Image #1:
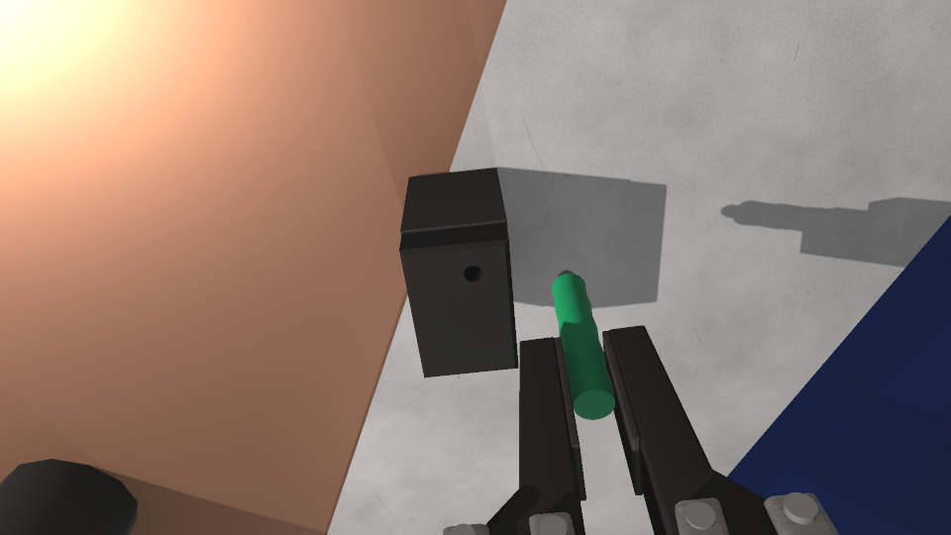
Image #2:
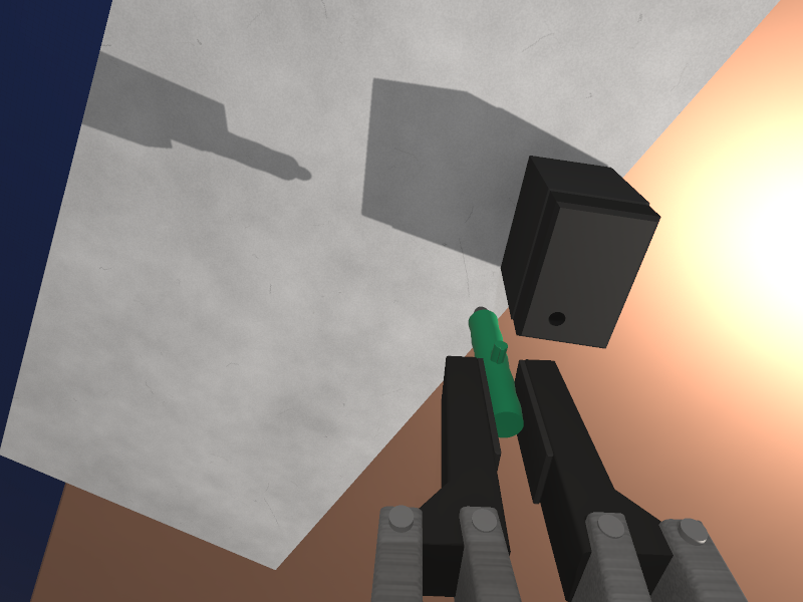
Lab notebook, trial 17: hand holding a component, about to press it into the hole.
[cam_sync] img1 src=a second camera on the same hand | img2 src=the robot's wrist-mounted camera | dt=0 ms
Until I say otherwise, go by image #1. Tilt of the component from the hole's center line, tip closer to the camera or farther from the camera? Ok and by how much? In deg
Farther, 0.9 degrees
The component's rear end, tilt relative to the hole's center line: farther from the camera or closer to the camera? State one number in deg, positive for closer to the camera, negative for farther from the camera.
0.9
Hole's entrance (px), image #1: (473, 273)
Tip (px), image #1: (565, 275)
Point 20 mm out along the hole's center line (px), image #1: (475, 311)
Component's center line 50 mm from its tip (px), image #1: (590, 389)
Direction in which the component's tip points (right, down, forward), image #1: [0.02, -0.52, 0.85]
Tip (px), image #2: (480, 311)
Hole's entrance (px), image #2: (556, 319)
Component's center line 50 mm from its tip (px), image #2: (502, 411)
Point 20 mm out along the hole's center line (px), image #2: (568, 351)
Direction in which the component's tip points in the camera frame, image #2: [0.02, -0.52, 0.85]
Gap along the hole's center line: 4.6 mm
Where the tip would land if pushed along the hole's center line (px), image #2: (479, 304)
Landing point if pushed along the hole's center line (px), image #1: (563, 267)
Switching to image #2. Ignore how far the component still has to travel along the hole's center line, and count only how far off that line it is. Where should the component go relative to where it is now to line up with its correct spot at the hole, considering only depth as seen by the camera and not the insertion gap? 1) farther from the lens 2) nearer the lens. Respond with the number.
1
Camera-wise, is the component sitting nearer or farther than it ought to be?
nearer
